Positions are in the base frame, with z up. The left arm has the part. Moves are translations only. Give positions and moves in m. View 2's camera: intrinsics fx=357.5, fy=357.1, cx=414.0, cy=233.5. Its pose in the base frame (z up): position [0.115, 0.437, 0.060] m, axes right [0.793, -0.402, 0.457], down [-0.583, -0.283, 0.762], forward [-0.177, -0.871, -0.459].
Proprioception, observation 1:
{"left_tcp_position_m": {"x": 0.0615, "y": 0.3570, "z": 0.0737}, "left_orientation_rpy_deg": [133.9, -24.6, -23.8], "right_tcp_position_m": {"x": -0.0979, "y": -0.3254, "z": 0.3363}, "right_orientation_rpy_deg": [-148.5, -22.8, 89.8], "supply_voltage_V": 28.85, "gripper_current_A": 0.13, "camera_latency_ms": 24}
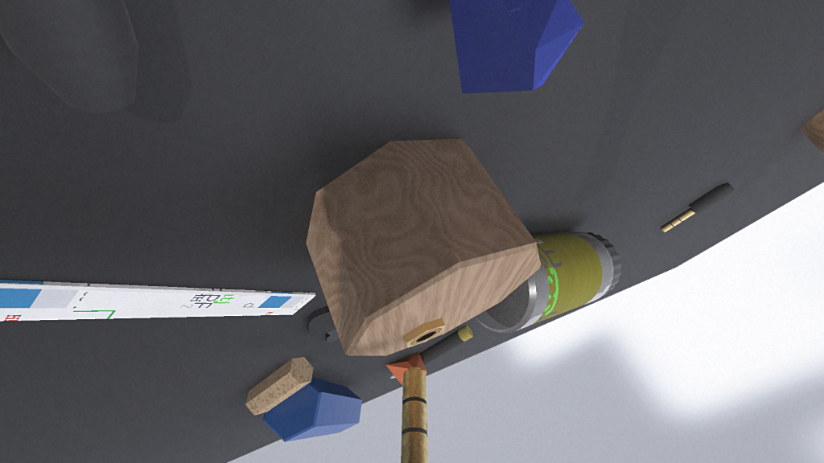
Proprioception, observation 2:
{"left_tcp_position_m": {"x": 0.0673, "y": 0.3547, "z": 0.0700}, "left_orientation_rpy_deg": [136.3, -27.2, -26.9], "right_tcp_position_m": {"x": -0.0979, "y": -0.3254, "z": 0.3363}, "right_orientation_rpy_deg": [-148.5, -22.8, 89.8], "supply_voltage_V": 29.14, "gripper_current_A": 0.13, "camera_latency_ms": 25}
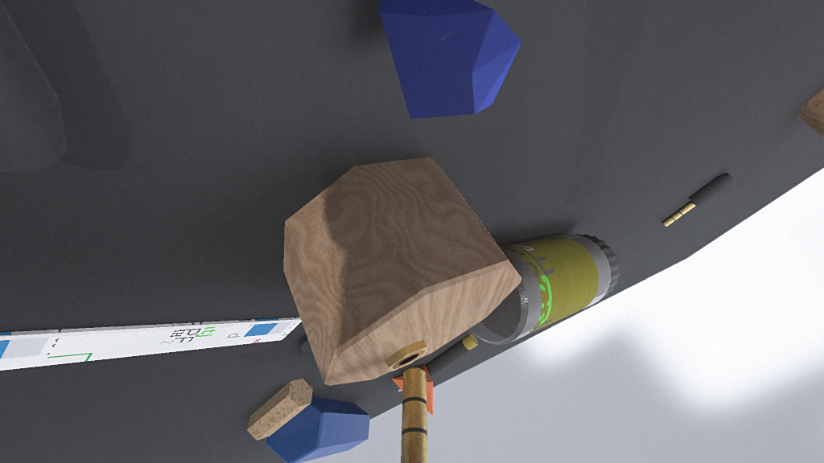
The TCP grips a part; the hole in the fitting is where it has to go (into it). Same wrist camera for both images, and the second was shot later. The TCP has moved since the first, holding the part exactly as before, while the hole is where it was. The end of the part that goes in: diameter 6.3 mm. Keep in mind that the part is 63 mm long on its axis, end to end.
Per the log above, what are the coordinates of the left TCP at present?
{"x": 0.0673, "y": 0.3547, "z": 0.0700}
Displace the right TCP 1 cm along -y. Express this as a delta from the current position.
{"x": 0.0000, "y": -0.0100, "z": 0.0000}
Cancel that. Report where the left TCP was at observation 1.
{"x": 0.0615, "y": 0.3570, "z": 0.0737}
